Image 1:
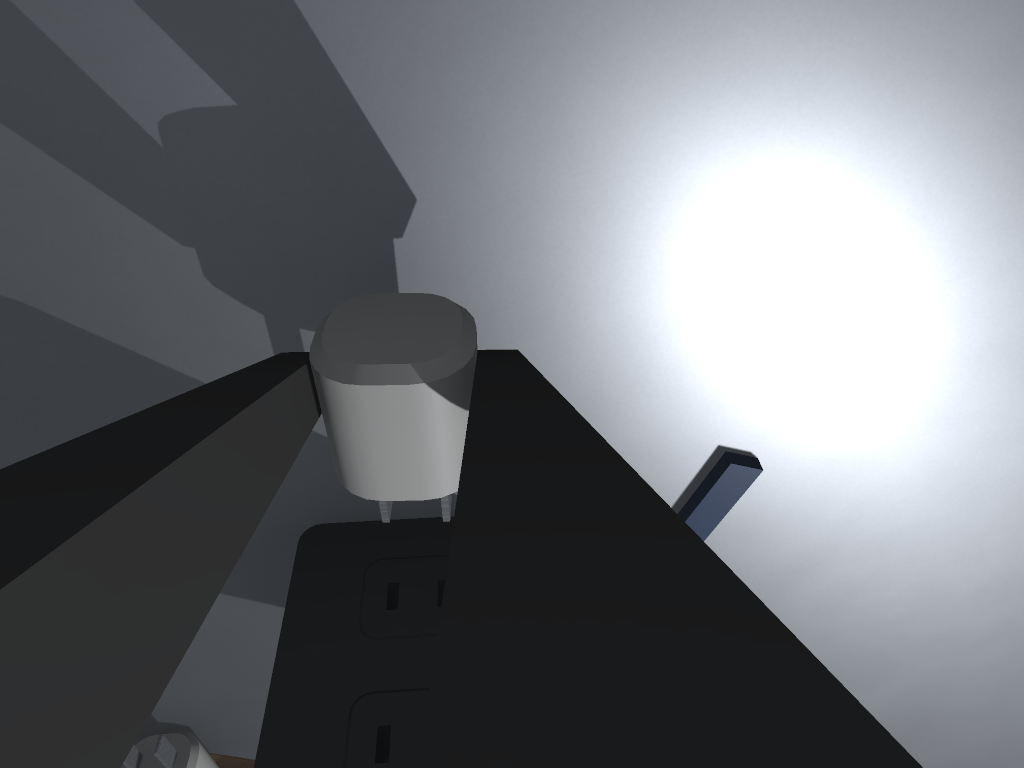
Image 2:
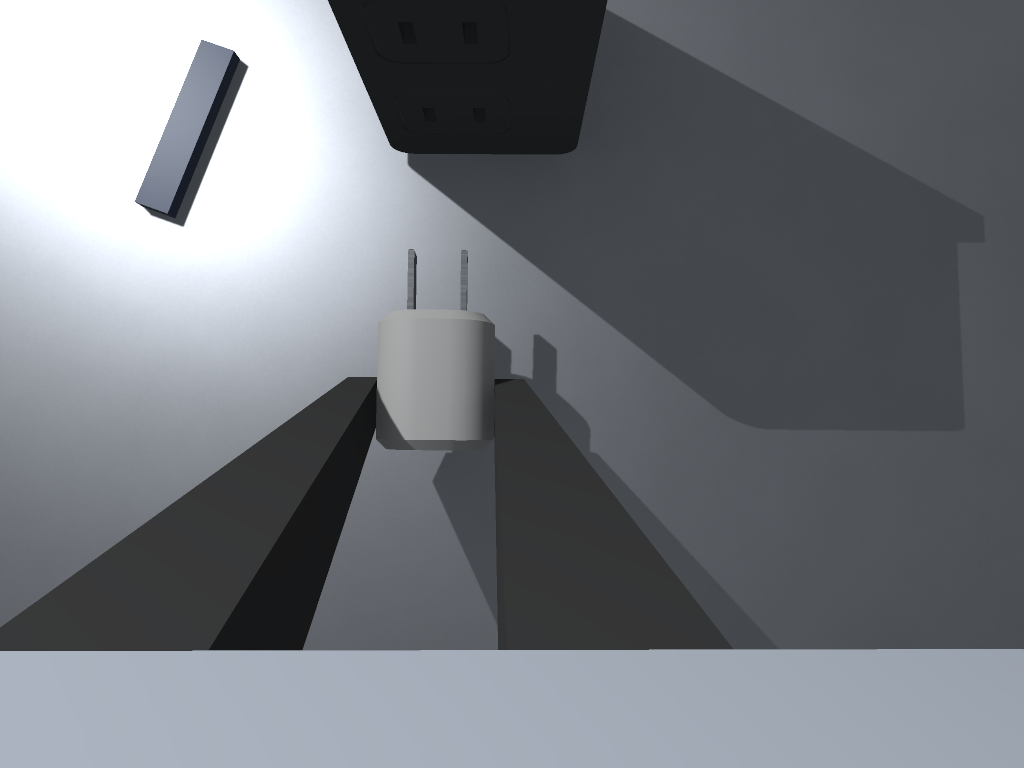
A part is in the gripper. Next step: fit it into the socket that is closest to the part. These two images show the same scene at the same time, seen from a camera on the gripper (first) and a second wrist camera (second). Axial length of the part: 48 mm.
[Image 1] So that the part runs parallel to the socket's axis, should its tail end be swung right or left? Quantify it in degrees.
0°
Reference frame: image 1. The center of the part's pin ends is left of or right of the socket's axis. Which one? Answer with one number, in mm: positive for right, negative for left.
2.6
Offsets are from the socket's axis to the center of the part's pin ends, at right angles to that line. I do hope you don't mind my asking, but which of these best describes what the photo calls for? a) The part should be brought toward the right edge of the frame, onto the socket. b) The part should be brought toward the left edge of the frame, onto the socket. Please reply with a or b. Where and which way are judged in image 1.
b
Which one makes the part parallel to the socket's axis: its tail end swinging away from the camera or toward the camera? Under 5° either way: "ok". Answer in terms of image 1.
ok
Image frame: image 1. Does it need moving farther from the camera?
Yes.
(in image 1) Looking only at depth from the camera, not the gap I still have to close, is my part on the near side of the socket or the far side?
It's on the near side.
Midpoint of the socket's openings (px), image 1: (418, 594)
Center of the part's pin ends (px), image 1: (417, 511)
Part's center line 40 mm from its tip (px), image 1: (398, 363)
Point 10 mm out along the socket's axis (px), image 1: (414, 571)
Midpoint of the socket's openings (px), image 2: (454, 115)
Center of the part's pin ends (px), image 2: (438, 252)
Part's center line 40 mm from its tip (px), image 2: (436, 415)
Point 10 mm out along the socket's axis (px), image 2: (454, 153)
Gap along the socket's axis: 36.4 mm
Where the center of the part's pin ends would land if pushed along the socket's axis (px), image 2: (441, 109)
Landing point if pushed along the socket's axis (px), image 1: (430, 605)
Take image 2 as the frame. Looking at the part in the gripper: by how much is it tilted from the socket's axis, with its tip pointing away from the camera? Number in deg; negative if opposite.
-1
